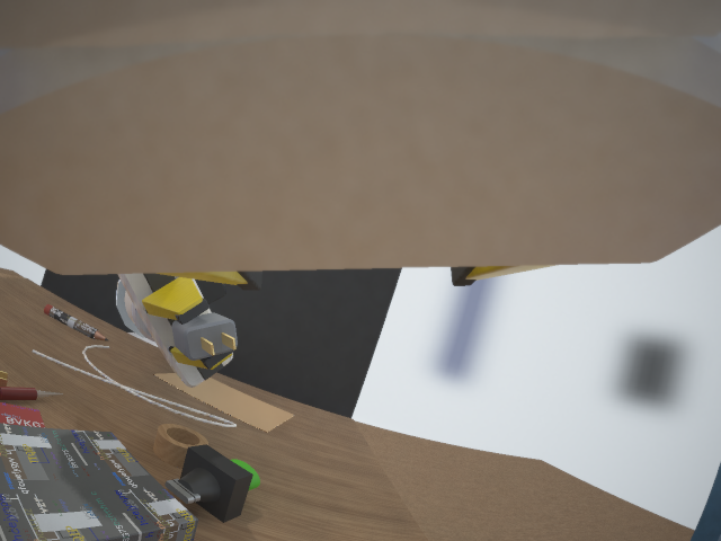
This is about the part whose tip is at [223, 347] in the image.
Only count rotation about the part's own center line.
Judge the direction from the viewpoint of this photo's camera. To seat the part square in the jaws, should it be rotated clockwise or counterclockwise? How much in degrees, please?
21° counterclockwise
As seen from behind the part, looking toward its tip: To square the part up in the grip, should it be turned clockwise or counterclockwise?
Clockwise
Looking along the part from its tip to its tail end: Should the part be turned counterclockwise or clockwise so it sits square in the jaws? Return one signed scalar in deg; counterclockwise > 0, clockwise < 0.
21
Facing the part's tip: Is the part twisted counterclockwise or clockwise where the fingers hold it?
Clockwise
